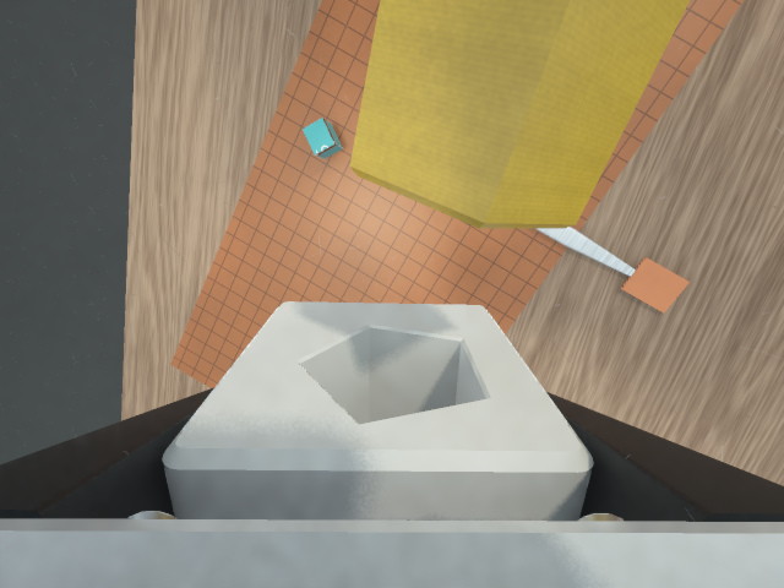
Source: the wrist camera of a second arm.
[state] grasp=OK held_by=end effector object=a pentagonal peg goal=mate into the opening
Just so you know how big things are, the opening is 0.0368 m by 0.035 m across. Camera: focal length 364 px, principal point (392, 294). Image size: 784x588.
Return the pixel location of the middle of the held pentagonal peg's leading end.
(458, 194)
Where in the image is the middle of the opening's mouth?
(395, 362)
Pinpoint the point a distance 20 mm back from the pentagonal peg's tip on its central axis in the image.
(504, 57)
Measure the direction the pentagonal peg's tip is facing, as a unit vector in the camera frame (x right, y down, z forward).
[-0.24, 0.85, 0.47]
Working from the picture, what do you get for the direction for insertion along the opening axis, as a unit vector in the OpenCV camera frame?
[-0.02, 0.95, 0.32]
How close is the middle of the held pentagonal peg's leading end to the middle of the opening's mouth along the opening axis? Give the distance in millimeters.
33.2 mm
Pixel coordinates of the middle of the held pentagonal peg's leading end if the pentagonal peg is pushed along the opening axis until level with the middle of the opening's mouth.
(444, 368)
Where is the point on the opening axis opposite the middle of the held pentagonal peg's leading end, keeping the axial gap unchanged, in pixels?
(400, 192)
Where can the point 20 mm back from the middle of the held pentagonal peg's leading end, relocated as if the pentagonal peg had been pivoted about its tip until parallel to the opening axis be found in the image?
(469, 57)
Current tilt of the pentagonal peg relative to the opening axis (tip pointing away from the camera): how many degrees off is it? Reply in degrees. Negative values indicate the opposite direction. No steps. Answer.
9
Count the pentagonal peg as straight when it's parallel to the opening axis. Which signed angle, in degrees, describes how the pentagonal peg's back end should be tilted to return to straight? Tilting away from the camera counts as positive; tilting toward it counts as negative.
+9°
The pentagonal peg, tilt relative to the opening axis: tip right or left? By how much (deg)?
left, 13°
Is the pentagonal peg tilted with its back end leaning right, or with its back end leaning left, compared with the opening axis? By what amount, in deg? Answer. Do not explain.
right, 13°
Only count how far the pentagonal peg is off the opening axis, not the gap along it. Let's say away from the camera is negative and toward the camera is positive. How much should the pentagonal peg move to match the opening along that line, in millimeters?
-0.9 mm
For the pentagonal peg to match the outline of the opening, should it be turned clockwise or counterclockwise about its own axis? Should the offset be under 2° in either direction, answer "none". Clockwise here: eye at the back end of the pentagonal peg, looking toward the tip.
clockwise
